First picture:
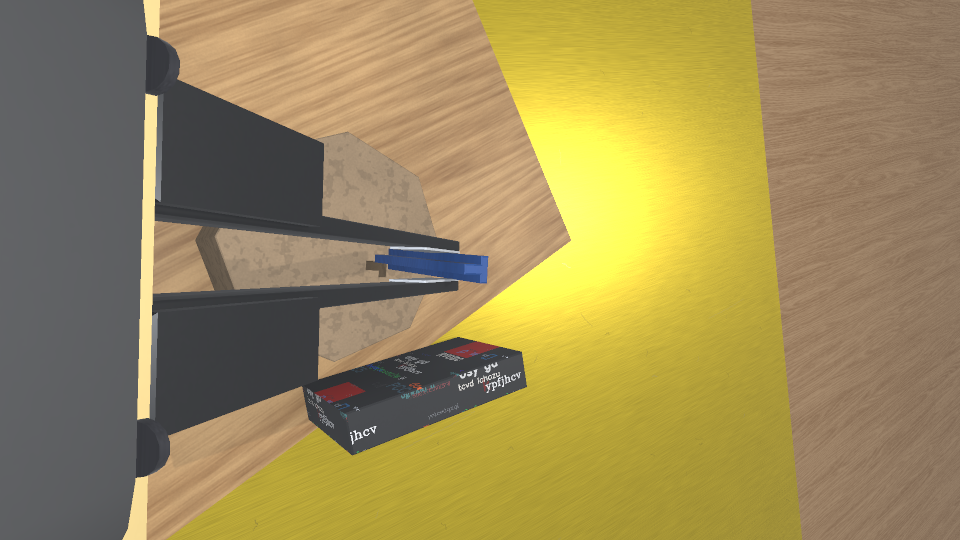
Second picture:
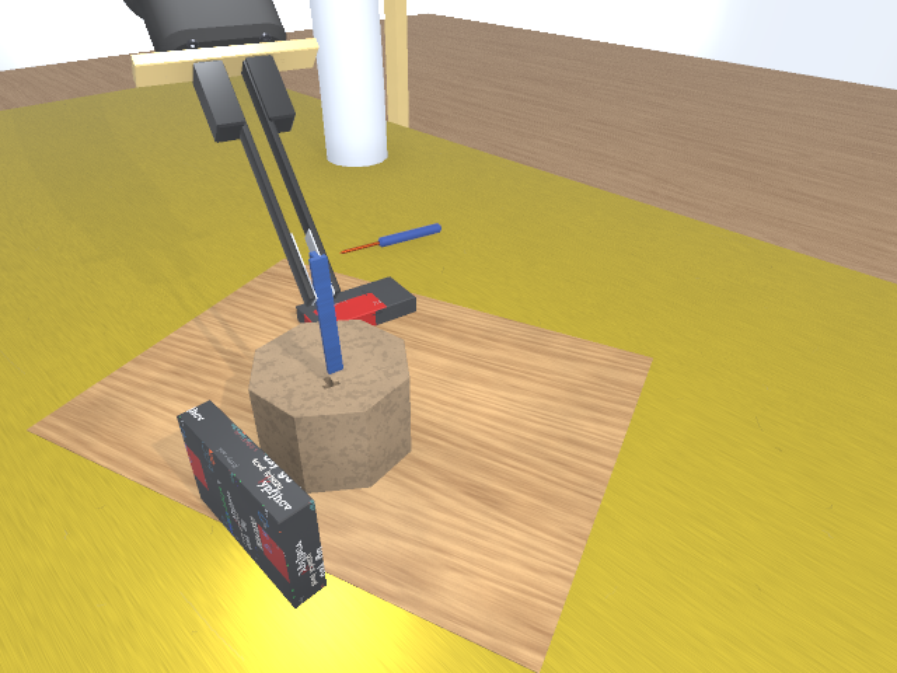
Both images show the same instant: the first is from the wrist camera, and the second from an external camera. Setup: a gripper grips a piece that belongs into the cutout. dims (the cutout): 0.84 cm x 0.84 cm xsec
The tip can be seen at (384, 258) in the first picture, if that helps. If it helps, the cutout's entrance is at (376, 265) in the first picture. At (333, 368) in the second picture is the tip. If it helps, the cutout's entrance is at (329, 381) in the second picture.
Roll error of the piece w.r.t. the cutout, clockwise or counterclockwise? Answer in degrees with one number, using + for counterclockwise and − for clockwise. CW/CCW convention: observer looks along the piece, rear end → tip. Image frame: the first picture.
+2

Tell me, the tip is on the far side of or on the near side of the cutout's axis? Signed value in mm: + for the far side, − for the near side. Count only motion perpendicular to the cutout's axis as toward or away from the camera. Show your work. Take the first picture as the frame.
The first picture: tip at (384, 258), cutout at (376, 265)
The second picture: tip at (333, 368), cutout at (329, 381)
Let g be the gap along the axis, d the offset away from the first picture's camera, and s the offset downward in the first picture
s ≈ -2.9 mm
In the first picture it looks 2.7 mm out along the axis: 0.39 g + 0.92 d + 0.02 s = 2.7
In the second picture it looks 6.4 mm out along the axis: 0.78 g - 0.58 d - 0.22 s = 6.4
Solving: g = 7.3 mm, d = -0.1 mm
So: -0.1

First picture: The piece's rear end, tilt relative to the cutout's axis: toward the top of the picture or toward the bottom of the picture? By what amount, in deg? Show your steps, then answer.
Tip at (384, 258)
50 mm back along its center line: (451, 266)
If it were straight, that would be at (451, 259)
The difference has a component of 7.3 px toward the bottom of the picture
At about 3.3 px/mm, that's 7.3 / 3.3 = 2.2 mm
Its rear end leans asin(2.2 / 50) = 3° that way, so its tip points toward the top of the picture
So: Down, 3°
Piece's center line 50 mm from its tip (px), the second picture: (319, 282)
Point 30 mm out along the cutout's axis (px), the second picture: (323, 332)
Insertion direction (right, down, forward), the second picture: [-0.01, 0.83, 0.56]
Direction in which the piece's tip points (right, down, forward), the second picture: [0.02, 0.81, 0.58]
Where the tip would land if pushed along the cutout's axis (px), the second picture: (334, 379)
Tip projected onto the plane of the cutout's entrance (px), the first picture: (376, 258)

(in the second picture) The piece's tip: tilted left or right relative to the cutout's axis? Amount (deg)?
Right, 2°

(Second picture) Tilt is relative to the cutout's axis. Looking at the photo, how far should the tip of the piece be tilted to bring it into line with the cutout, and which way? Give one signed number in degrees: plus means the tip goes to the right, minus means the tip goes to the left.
-2°
